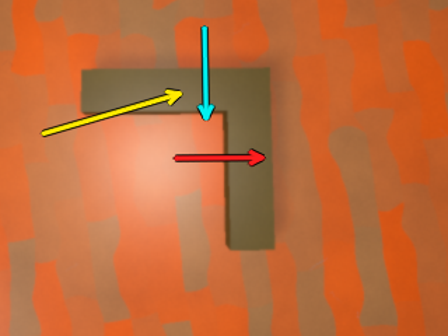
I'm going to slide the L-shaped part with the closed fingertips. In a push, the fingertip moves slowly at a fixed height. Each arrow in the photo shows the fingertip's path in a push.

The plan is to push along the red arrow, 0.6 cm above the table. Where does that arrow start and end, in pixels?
From (176, 158) to (262, 157)

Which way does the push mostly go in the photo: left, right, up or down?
right

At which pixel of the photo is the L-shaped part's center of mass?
(205, 128)

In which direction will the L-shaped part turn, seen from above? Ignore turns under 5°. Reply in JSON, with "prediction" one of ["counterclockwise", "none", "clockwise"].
{"prediction": "counterclockwise"}
